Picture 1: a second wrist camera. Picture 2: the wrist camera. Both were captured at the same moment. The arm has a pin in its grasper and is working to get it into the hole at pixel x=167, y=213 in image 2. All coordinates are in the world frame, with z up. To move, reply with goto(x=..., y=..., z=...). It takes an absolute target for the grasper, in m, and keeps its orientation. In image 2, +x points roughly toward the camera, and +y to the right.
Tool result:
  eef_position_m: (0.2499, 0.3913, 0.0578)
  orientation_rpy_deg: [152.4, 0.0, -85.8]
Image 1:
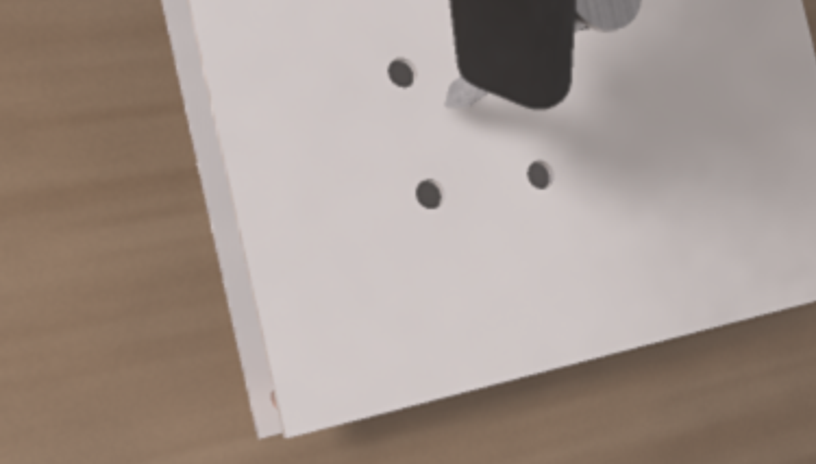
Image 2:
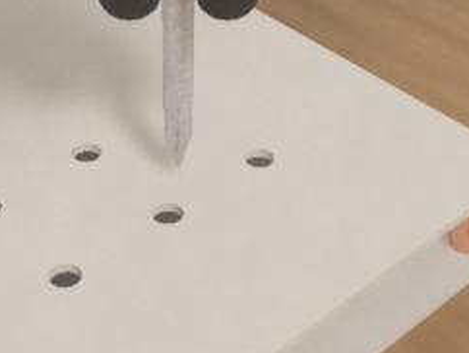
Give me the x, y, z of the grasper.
(0.2499, 0.3913, 0.0578)
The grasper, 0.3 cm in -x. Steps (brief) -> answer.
Now at (0.2499, 0.3913, 0.0578)
Move by (-0.0030, 0.0000, 0.0000)
x: 0.2499 - 0.0030 = 0.2469
y: 0.3913 + 0.0000 = 0.3913
z: 0.0578 + 0.0000 = 0.0578
Final answer: goto(x=0.2469, y=0.3913, z=0.0578)
